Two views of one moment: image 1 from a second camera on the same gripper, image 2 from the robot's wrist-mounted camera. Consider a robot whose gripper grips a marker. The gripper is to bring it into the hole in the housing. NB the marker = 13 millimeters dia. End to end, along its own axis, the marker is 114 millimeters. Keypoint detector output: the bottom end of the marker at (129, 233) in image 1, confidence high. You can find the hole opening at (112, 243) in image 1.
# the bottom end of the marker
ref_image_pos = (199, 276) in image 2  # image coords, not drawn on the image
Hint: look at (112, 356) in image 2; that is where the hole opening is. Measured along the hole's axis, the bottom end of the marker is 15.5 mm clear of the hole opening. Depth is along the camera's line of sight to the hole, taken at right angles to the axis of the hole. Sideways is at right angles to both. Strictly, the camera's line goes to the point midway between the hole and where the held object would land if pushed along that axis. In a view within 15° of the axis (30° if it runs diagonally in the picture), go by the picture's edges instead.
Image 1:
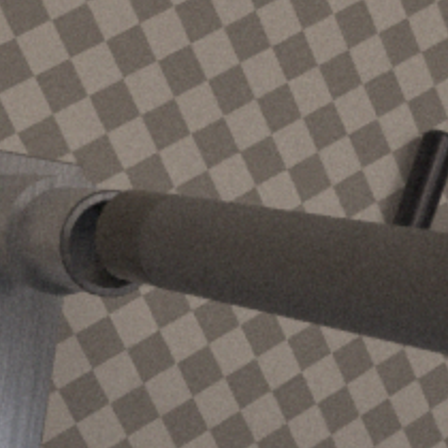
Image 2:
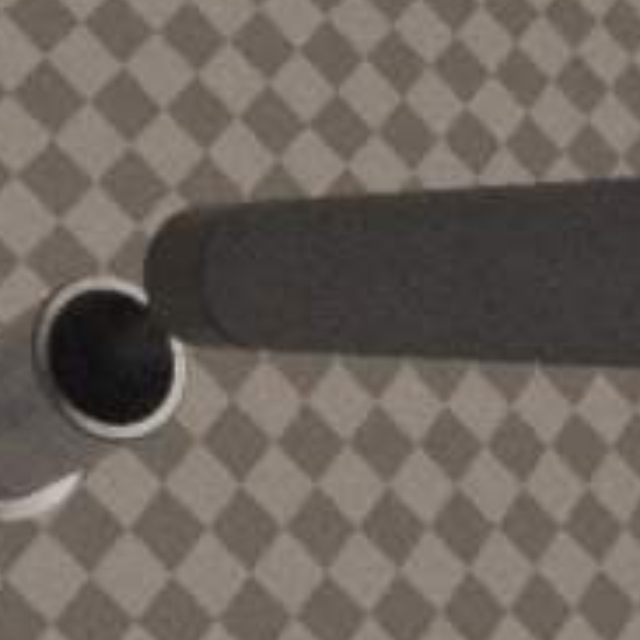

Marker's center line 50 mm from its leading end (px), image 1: (387, 282)
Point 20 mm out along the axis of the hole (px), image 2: (214, 295)
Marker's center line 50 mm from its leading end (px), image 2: (560, 273)
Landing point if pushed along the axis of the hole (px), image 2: (122, 324)
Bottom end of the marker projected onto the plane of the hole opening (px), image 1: (95, 228)
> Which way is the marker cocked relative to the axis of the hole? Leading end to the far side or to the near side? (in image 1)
Near side
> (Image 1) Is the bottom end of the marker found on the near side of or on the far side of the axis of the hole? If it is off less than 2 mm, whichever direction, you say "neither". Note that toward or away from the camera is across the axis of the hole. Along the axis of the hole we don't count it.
Near side
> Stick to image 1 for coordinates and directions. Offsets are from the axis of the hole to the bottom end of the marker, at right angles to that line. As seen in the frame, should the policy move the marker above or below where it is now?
Below
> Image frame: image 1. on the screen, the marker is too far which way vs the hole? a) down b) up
b
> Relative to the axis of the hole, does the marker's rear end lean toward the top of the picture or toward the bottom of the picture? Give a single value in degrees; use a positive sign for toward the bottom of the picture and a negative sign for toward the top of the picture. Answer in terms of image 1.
1
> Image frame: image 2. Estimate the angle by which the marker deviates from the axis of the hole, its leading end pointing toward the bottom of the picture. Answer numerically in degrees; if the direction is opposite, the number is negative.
-15
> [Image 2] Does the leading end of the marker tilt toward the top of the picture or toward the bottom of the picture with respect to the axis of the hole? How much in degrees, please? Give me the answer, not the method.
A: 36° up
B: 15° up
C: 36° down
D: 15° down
B
